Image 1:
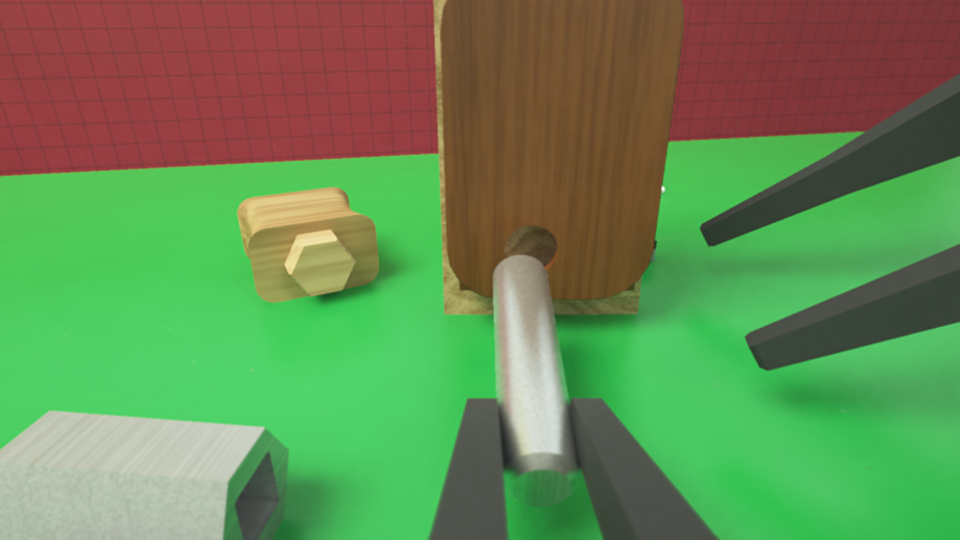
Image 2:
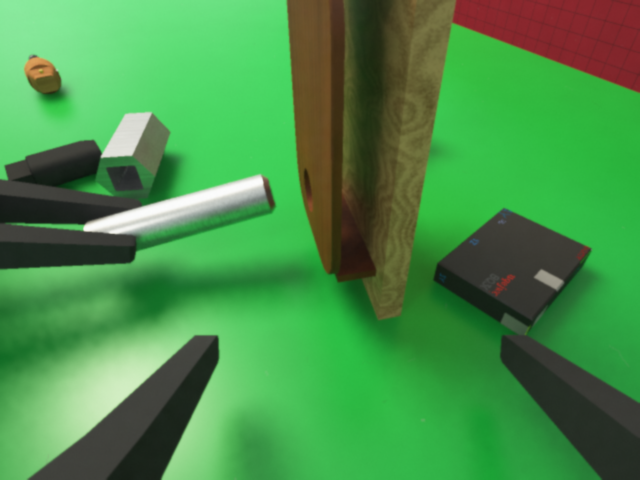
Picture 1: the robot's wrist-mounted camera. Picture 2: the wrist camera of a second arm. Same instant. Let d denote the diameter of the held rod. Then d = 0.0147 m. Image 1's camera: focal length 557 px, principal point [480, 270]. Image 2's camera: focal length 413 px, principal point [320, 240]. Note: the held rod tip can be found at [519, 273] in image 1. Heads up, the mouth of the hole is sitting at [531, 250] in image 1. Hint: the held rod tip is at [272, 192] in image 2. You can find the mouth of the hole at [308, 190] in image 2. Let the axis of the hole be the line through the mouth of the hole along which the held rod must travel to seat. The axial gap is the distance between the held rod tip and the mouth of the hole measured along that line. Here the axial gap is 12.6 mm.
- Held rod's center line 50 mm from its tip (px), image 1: [533, 414]
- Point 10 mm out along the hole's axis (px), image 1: [534, 264]
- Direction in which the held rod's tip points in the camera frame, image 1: [0.00, -0.56, 0.83]
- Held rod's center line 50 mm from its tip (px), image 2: [137, 230]
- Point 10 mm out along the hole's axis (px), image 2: [280, 194]
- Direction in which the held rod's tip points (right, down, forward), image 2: [0.96, -0.27, 0.04]
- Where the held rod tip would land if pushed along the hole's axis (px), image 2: [306, 187]
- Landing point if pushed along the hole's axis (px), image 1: [516, 255]
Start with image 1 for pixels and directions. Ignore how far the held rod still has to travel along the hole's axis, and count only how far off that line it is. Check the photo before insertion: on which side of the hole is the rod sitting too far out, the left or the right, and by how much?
The left, 4.4 mm
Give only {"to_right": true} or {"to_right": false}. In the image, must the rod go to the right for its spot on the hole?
{"to_right": true}
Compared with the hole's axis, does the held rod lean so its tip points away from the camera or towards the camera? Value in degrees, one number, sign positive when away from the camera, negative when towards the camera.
-9
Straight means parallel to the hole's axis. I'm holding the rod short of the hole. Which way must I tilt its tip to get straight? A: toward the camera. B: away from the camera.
B
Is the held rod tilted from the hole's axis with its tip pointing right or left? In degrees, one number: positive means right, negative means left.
2
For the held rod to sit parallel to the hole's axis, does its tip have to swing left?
Yes
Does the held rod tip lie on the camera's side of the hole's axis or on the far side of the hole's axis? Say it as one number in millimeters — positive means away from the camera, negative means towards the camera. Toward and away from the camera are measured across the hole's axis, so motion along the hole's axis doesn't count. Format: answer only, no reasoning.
0.8
